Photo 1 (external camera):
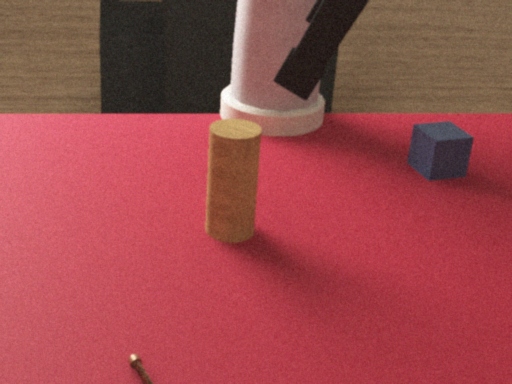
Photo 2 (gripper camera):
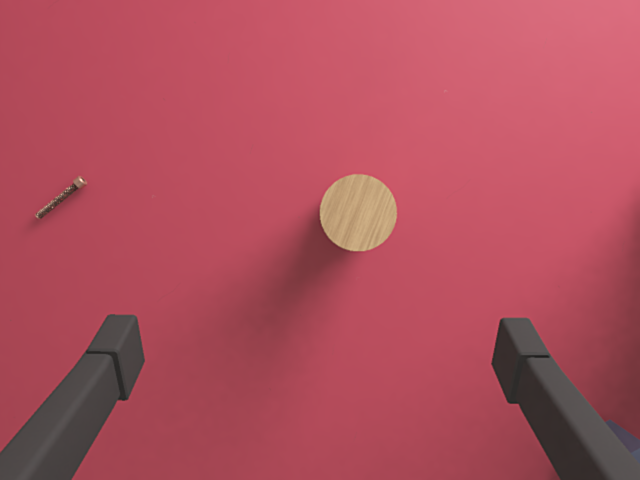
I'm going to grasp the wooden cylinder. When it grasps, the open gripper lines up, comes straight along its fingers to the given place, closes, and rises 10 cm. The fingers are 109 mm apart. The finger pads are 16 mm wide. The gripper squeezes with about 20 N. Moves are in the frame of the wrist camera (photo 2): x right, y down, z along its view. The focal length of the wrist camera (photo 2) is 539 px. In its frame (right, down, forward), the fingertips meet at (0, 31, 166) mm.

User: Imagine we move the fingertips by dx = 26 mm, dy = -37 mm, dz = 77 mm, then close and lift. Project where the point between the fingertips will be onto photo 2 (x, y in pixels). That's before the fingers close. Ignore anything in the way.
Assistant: (377, 227)

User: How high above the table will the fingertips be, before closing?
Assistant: 49 mm

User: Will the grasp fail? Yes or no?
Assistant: No
